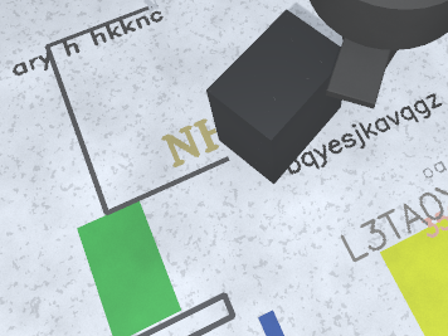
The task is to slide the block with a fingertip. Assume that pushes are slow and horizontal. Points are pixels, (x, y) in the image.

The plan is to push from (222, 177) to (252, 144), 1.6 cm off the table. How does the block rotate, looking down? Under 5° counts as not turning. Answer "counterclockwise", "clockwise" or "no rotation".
no rotation
